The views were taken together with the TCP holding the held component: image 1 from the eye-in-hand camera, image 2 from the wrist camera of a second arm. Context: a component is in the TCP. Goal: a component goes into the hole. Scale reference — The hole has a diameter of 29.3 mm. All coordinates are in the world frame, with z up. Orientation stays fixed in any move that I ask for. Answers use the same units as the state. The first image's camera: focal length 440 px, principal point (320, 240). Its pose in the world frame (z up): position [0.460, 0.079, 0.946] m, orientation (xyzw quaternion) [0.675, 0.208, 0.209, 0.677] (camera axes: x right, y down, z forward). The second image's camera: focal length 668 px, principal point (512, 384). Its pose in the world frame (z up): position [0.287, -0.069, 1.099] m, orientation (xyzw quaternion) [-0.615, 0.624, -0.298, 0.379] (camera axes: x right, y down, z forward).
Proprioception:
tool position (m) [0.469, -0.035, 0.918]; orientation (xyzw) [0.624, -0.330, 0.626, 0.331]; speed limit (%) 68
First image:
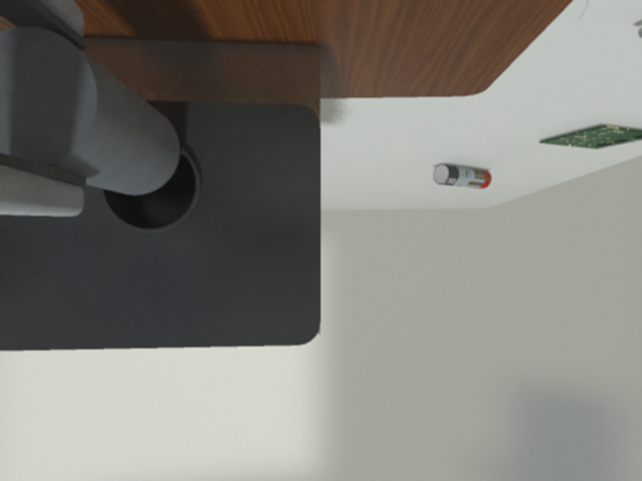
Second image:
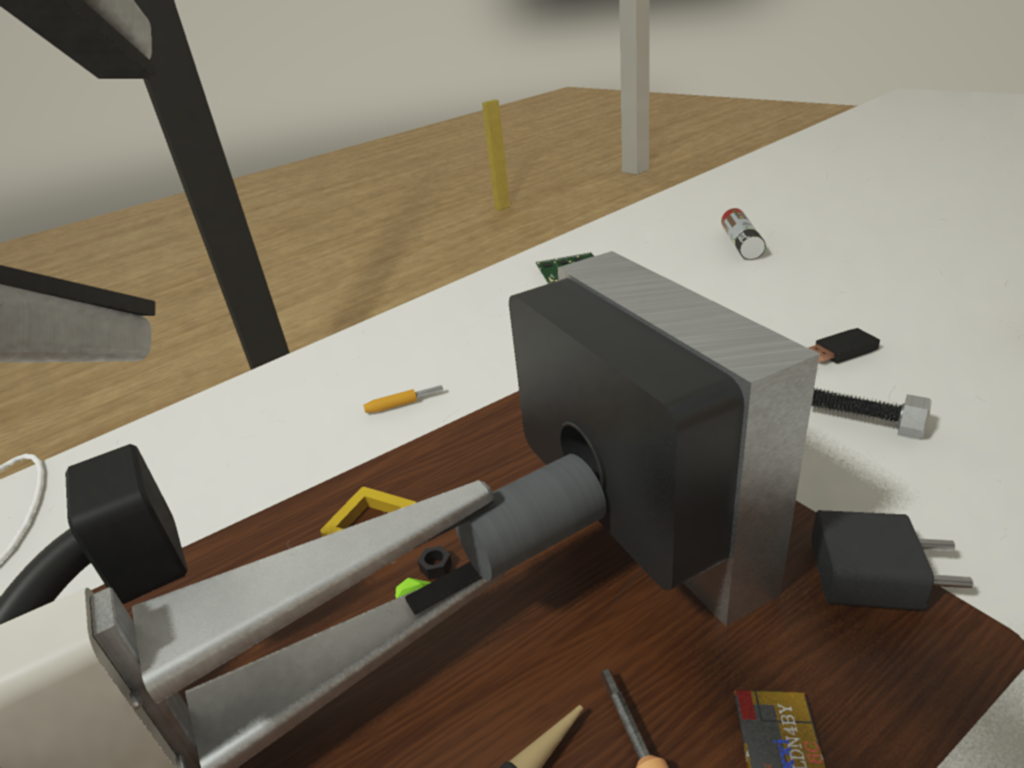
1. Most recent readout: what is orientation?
[0.624, -0.330, 0.626, 0.331]
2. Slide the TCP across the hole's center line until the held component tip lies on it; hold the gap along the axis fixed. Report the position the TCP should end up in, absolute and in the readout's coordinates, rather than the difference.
[0.473, -0.033, 0.928]
